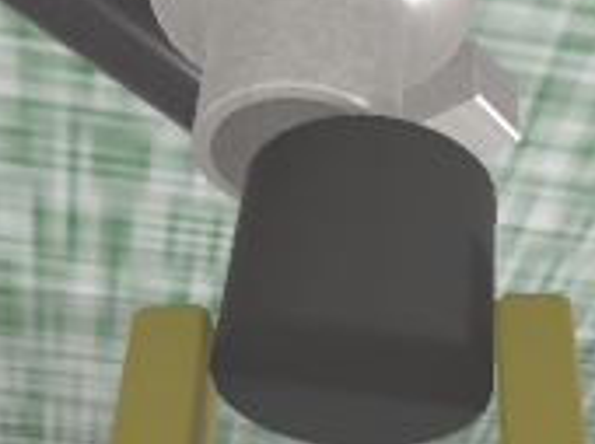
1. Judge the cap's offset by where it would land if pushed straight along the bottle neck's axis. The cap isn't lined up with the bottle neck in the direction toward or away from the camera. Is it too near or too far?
Too far

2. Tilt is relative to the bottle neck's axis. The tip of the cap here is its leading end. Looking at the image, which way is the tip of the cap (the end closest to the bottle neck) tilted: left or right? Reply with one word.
right

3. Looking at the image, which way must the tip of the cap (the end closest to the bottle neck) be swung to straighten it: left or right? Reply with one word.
left

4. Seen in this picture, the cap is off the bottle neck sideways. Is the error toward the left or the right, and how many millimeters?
Toward the right, 9 mm

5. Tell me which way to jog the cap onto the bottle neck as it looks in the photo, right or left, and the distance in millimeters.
Left, 9 millimeters

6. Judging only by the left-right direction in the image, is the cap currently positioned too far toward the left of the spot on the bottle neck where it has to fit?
No
